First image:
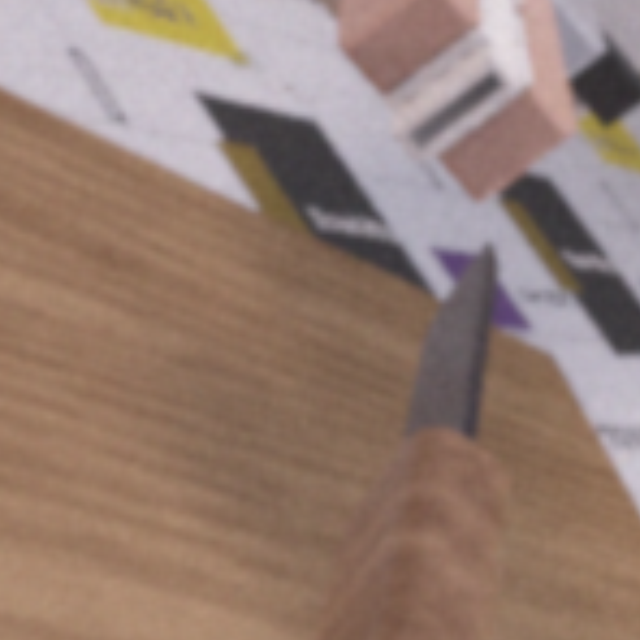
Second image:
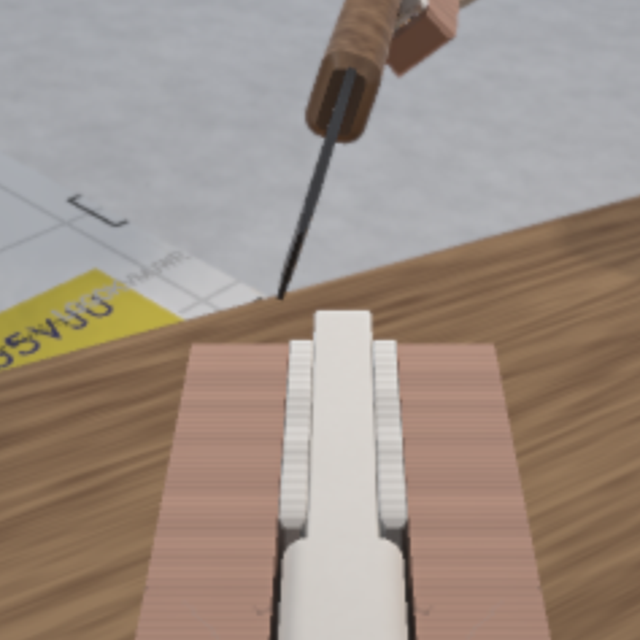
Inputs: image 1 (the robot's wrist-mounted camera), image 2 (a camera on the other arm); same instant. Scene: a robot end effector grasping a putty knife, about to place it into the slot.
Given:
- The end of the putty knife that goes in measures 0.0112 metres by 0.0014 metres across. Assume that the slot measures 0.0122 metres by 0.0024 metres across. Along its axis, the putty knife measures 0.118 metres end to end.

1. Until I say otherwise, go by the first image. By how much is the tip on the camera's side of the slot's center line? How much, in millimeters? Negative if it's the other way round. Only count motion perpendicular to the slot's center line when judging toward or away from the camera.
-7.0
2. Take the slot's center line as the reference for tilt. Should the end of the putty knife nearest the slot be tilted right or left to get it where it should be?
left
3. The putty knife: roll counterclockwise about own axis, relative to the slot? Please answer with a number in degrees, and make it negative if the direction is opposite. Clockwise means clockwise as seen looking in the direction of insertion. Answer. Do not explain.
17
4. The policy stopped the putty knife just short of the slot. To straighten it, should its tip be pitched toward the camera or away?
Its tip should be pitched toward the camera.
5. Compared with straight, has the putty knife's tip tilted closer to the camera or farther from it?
Farther from the camera.
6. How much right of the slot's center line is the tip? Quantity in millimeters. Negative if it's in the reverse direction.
0.1
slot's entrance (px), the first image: (455, 110)
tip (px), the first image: (466, 274)
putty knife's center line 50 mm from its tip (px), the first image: (424, 516)
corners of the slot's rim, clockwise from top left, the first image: (405, 135), (492, 69), (506, 85), (419, 150)
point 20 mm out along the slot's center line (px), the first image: (460, 184)
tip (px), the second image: (290, 266)
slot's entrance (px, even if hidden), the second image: (342, 382)
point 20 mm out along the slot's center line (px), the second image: (342, 264)
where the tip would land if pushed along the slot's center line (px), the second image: (279, 422)
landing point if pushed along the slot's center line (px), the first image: (459, 168)
